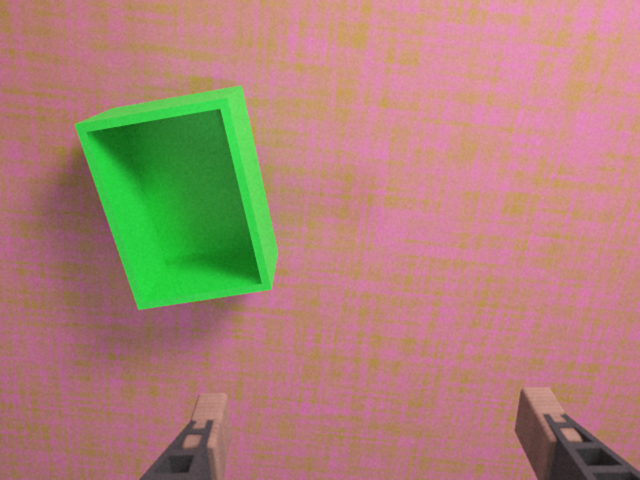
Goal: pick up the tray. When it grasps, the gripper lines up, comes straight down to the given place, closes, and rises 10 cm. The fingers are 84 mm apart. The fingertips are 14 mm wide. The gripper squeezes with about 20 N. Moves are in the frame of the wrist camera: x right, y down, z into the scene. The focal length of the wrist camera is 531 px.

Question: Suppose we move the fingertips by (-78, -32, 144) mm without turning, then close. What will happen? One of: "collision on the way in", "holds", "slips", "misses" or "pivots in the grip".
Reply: holds

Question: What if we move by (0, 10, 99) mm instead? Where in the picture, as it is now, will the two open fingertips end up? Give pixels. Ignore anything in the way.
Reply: (265, 367) and (440, 364)

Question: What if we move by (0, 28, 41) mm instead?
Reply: (248, 453) and (475, 449)
